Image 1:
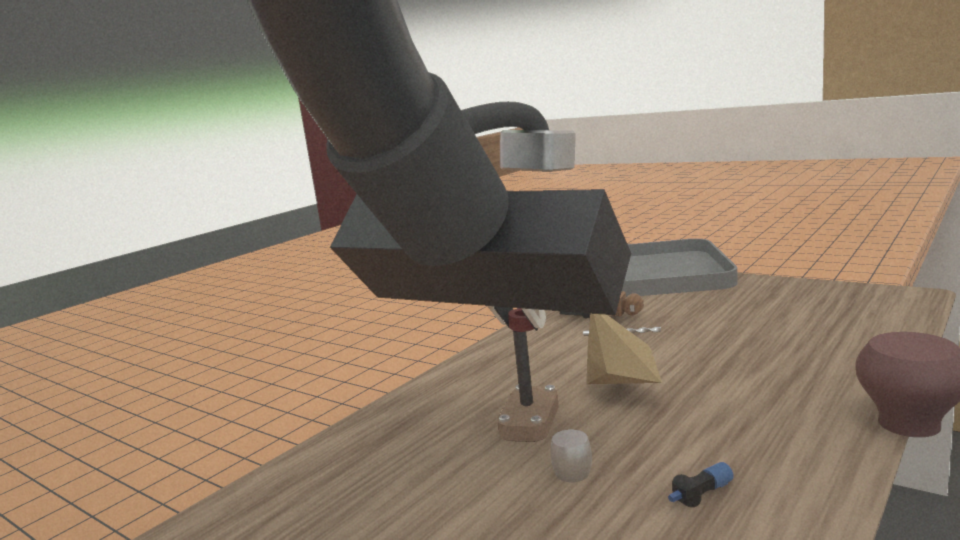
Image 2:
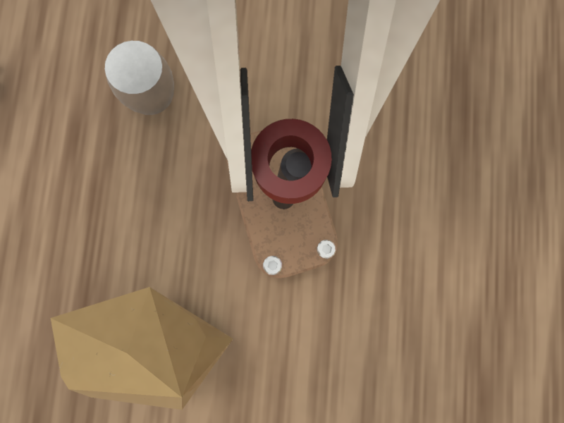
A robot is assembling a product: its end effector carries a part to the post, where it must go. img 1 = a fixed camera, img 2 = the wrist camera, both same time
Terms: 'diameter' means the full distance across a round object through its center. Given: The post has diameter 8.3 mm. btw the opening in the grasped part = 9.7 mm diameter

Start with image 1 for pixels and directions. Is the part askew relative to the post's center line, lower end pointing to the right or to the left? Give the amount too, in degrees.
Left, 3.8°
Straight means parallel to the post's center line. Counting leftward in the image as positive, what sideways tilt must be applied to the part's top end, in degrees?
3.8°
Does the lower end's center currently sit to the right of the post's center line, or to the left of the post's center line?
Right
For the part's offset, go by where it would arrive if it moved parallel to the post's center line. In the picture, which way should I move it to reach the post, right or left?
left
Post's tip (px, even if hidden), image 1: (519, 328)
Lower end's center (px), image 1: (522, 326)
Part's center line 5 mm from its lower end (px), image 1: (522, 319)
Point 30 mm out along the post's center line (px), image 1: (514, 281)
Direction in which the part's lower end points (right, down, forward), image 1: [0.05, 0.95, 0.30]
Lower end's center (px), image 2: (290, 167)
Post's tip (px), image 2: (298, 164)
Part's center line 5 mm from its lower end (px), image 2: (290, 162)
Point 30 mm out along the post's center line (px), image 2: (319, 119)
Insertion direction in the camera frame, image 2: [-0.07, 0.12, 0.99]
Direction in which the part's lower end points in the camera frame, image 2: [0.01, 0.12, 0.99]
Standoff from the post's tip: 1 mm
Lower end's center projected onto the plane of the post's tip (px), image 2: (290, 168)
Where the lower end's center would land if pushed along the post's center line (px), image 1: (522, 327)
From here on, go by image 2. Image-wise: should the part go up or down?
Up
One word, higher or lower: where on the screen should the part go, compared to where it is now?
higher
